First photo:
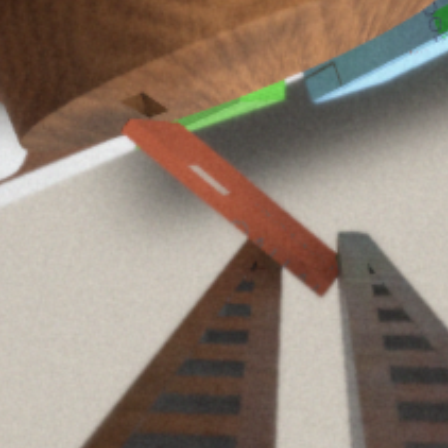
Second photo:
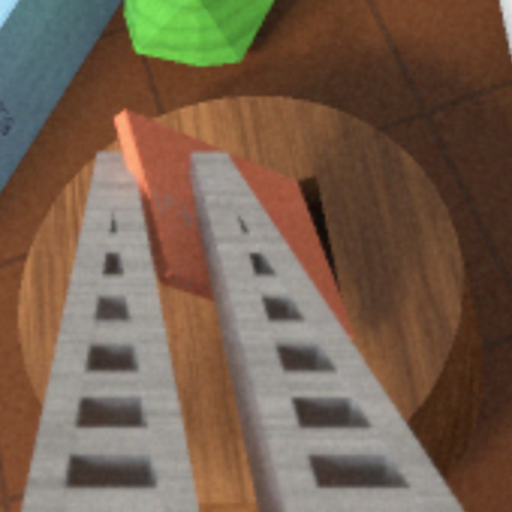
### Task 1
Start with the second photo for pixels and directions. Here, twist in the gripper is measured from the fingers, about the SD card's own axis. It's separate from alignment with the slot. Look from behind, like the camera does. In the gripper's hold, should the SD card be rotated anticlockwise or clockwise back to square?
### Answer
It should be rotated clockwise by 12.7 degrees.
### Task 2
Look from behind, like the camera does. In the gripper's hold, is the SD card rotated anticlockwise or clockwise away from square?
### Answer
It's rotated anticlockwise by 12.7 degrees.
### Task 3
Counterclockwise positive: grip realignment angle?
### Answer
-12.7°
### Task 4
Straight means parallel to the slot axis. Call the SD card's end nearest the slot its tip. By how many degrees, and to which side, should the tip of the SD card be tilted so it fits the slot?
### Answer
30.4° to the left
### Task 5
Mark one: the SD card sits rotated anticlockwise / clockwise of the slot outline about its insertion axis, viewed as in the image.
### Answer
anticlockwise
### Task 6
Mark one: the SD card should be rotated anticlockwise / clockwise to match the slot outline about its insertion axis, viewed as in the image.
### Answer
clockwise
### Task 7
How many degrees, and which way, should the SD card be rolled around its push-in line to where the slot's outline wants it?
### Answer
8.1° clockwise.
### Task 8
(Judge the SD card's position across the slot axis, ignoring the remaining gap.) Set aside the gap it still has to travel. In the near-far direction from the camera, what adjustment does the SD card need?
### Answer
Move it farther from the camera.
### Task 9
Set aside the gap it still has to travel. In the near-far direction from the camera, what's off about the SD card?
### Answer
It's too near the camera.
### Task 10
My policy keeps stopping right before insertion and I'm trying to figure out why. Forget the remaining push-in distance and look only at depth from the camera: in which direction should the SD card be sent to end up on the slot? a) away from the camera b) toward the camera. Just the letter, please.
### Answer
a
